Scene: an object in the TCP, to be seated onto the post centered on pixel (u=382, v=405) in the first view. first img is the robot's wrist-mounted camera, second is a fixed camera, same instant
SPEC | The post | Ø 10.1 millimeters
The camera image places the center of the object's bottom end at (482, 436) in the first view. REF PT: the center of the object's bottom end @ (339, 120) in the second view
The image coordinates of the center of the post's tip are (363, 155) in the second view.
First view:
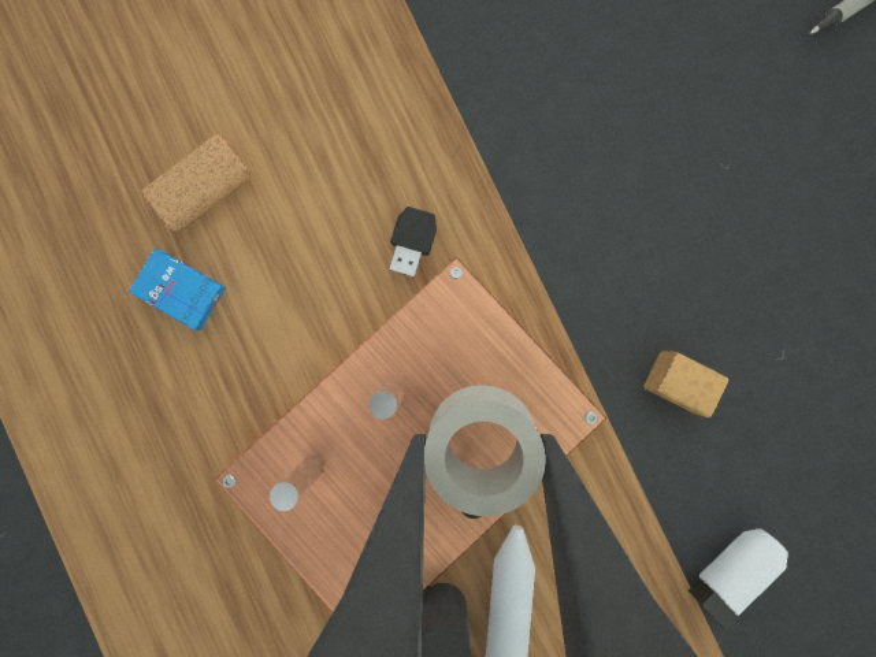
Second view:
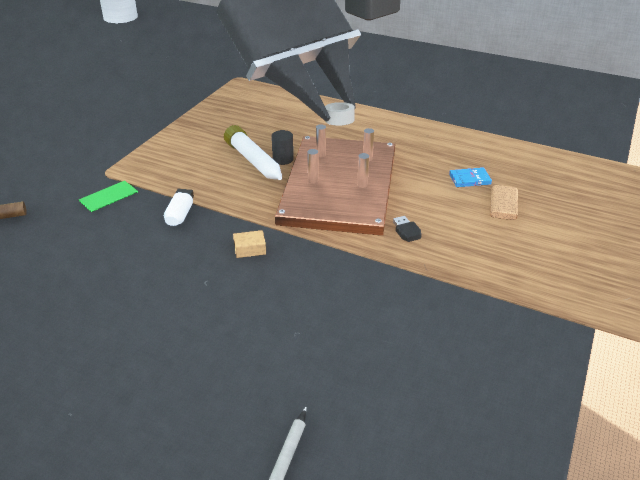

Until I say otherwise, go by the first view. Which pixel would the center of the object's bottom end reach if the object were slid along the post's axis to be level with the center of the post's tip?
(468, 403)
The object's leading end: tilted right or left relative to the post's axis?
right
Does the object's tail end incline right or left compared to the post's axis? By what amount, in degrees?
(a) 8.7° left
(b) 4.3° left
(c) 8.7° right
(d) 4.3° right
b
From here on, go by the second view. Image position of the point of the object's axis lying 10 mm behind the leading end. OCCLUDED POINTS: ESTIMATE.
(339, 109)
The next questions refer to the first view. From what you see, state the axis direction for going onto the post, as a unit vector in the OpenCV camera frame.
[0.00, 0.03, 1.00]
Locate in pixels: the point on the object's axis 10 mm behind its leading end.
(483, 454)
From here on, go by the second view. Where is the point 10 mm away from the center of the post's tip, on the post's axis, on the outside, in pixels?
(364, 146)
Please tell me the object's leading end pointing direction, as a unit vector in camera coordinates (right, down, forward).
[0.03, 0.87, 0.49]
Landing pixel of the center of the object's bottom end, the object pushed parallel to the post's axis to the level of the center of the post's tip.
(338, 167)
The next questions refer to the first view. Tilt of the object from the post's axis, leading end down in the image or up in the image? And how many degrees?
up, 8.2°
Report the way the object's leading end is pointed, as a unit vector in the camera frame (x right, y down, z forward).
[0.07, -0.11, 0.99]
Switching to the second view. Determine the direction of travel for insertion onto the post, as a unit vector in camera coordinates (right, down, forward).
[0.00, 0.78, 0.62]
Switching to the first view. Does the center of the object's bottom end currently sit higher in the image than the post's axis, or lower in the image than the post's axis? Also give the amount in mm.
higher, 1 mm
